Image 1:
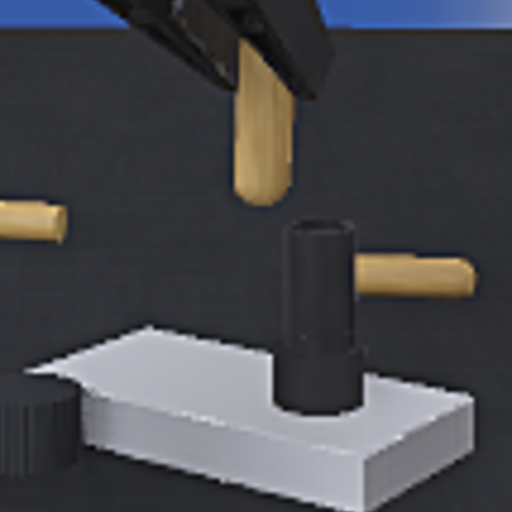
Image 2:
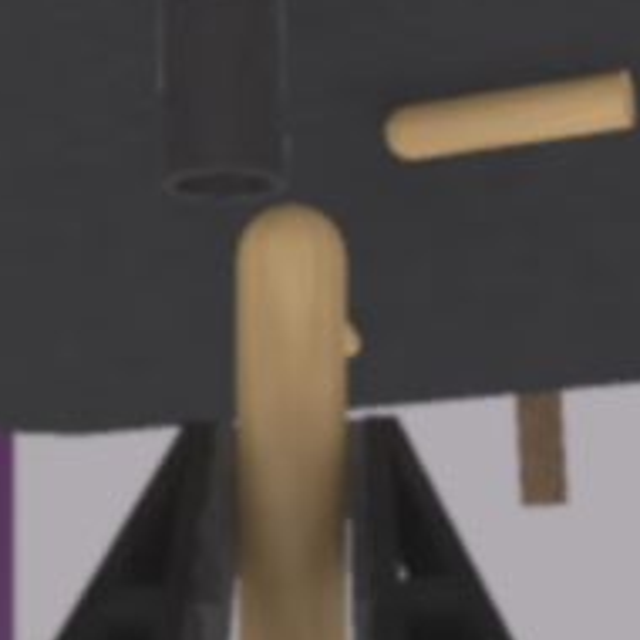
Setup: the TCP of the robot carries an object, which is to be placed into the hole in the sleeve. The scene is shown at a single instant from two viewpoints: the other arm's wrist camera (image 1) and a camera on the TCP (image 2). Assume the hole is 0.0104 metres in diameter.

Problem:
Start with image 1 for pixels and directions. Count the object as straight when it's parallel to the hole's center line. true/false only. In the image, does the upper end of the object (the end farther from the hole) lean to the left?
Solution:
false

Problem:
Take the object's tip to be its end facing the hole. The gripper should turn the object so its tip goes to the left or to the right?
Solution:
So the tip goes to the right.

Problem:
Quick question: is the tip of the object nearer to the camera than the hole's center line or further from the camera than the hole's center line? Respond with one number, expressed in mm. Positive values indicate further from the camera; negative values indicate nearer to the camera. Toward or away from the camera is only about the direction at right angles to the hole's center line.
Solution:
-5.0

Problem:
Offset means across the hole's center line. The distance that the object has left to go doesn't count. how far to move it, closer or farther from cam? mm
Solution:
farther, 5.0 mm
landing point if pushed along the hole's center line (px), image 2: [290, 157]
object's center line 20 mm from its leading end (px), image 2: [292, 420]
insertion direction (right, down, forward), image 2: [-0.03, -0.99, 0.16]
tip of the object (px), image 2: [291, 206]
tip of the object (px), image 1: [260, 205]
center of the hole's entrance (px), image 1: [321, 225]
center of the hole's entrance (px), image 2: [224, 185]
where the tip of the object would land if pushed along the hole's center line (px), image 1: [260, 231]
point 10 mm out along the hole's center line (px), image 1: [322, 171]
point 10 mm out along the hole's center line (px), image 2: [226, 282]

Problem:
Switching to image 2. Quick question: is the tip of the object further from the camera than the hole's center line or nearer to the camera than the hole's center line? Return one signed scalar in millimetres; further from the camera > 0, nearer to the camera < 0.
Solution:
-10.2
